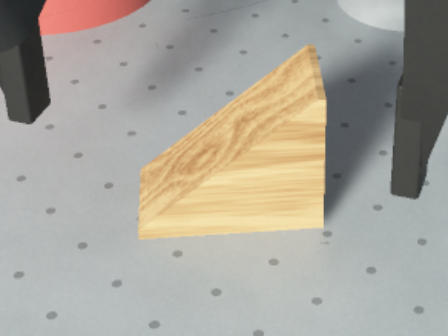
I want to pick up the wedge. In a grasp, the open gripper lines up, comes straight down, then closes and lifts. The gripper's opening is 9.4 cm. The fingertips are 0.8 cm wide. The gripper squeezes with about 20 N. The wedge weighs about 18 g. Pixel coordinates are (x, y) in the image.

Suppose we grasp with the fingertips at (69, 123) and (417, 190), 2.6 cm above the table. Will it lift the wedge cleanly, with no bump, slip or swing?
No
